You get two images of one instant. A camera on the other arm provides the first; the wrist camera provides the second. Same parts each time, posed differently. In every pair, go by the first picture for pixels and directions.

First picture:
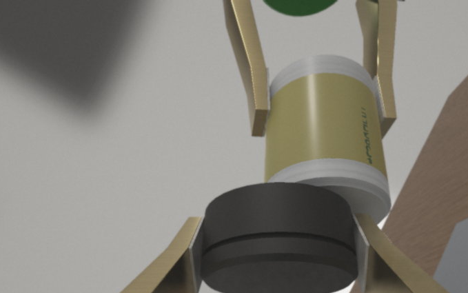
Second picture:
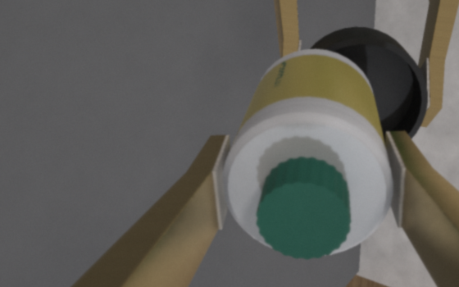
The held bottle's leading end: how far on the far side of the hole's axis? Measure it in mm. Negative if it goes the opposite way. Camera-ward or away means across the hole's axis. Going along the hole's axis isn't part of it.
4
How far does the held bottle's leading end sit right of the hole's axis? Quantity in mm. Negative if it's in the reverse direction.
18
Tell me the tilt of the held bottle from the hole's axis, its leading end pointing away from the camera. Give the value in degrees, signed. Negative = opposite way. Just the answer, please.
-3
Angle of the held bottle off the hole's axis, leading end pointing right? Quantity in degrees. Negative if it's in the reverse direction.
-2

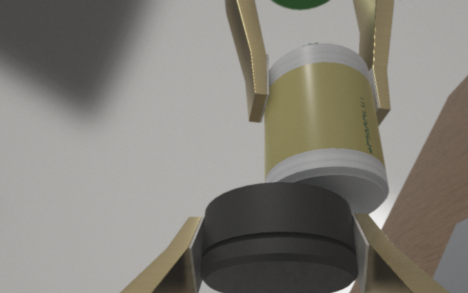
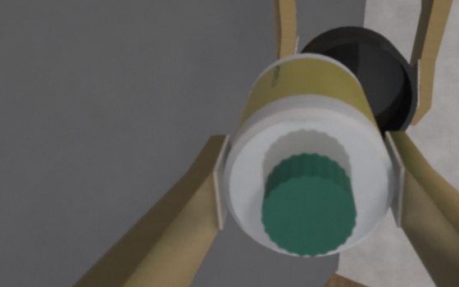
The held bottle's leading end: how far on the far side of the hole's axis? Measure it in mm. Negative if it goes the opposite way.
6
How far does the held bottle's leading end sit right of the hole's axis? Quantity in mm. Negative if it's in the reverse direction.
18
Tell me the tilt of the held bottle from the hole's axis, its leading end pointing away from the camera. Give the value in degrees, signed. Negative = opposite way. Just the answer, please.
0
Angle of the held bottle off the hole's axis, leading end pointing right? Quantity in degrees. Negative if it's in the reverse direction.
0

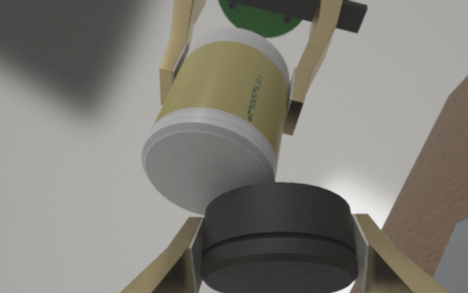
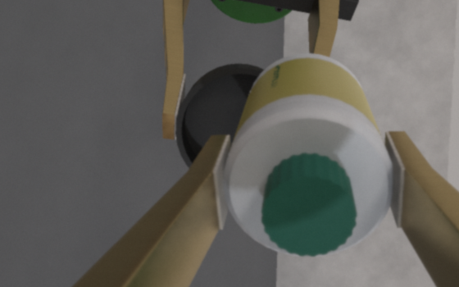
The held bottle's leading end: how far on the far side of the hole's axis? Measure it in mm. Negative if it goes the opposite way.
-12
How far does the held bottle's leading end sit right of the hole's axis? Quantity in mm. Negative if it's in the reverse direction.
-25
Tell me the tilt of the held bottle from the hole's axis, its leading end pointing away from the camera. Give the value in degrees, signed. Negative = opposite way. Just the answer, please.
-11
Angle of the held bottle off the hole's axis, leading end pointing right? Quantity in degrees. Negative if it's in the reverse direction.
-8
